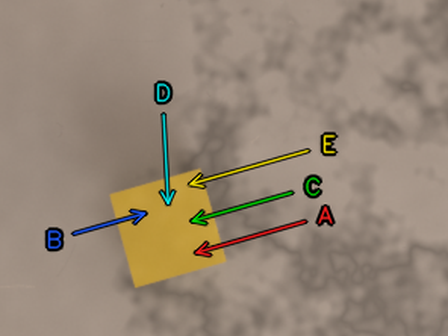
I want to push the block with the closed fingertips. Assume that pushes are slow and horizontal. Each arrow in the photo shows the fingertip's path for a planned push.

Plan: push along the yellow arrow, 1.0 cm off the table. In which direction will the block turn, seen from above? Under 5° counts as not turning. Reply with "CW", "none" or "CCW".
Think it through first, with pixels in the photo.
The push goes from (308, 150) to (190, 184).
In the photo, it goes mostly left.
The center of mass is at (169, 227).
The push's line passes above the center of mass.
Pushing left, above the center of mass, turns it counterclockwise.
Answer: CCW
